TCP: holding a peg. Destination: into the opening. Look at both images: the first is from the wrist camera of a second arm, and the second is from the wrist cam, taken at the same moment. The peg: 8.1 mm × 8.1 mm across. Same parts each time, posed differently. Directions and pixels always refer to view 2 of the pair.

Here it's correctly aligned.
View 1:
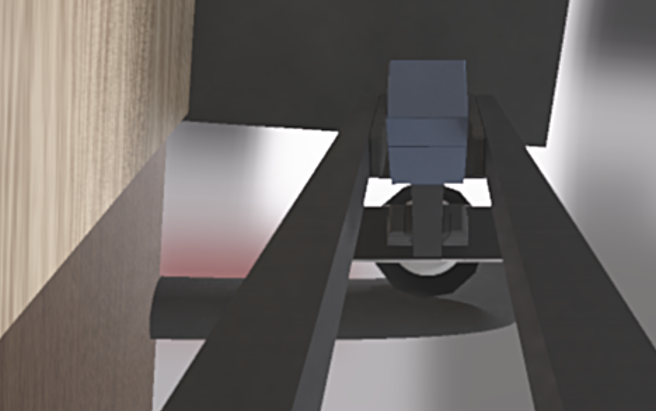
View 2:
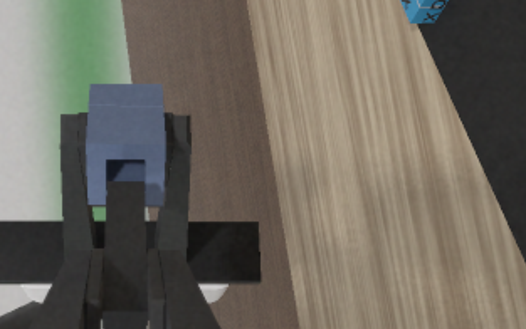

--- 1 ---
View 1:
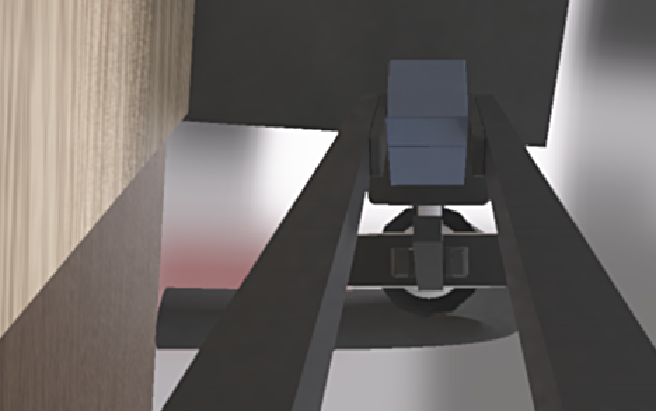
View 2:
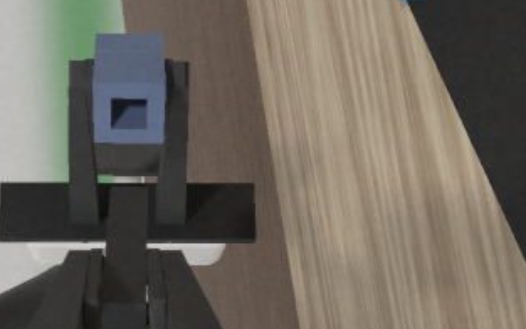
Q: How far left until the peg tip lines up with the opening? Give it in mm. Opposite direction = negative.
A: 0.1
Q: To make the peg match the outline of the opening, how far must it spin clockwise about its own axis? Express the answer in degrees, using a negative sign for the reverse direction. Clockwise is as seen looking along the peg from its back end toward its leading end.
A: 1
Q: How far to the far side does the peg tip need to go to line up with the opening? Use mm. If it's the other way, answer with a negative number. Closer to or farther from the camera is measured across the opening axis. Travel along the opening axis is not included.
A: -3.4
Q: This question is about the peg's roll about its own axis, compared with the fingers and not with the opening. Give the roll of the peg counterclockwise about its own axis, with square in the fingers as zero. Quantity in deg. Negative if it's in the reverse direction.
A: 1
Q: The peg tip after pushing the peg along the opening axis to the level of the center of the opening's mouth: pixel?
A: [129, 125]

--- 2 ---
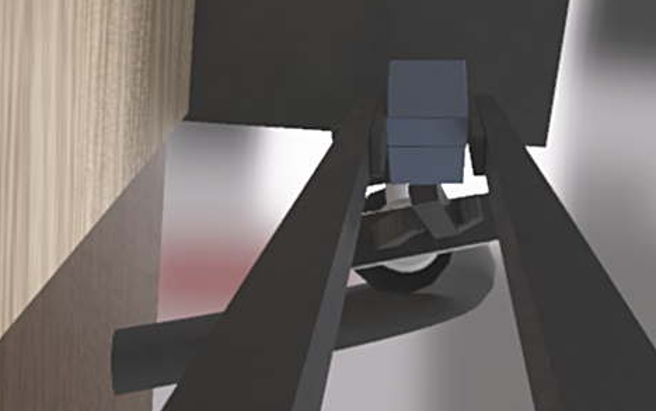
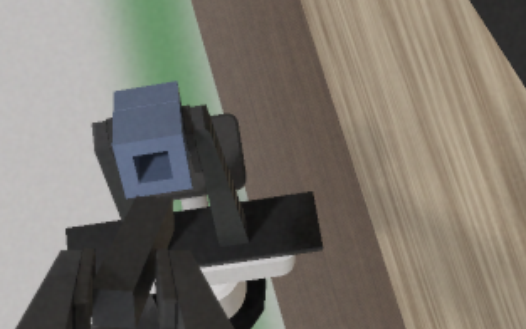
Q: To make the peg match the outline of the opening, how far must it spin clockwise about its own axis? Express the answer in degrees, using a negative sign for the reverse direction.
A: -6
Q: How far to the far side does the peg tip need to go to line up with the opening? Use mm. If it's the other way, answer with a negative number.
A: 7.2
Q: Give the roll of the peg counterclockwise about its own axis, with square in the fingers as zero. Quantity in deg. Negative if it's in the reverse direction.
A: 4
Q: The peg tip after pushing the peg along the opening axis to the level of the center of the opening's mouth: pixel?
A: [152, 144]
